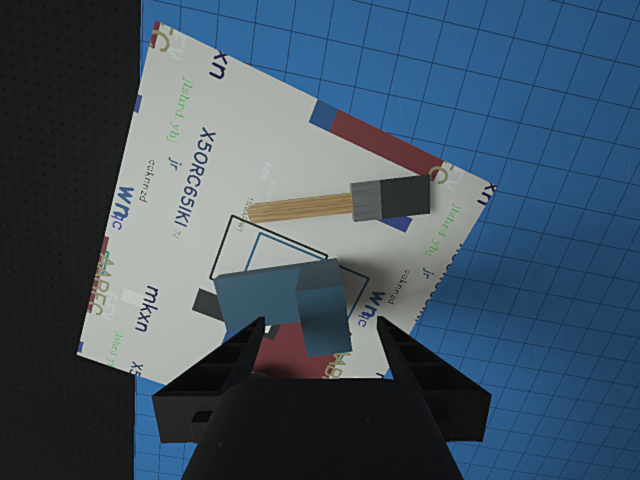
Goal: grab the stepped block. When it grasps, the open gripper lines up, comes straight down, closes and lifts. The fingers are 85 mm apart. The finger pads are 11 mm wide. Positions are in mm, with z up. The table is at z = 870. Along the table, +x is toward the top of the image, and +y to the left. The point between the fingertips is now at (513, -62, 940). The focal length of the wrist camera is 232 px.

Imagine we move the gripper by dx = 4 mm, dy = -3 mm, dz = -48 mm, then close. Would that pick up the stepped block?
Yes

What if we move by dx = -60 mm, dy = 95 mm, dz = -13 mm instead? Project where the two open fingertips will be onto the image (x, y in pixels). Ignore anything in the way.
(163, 375) and (260, 374)

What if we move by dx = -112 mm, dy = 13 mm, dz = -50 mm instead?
(269, 388) and (348, 388)

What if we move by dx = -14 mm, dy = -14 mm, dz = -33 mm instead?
(289, 316) and (382, 315)

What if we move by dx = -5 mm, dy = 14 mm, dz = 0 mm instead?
(247, 328) and (358, 328)

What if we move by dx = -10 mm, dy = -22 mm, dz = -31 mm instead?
(297, 312) and (392, 312)

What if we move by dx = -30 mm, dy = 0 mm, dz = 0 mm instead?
(267, 356) and (374, 356)

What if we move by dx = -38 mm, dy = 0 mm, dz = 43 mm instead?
(252, 417) and (389, 416)

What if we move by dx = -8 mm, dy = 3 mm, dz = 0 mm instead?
(261, 331) and (372, 331)
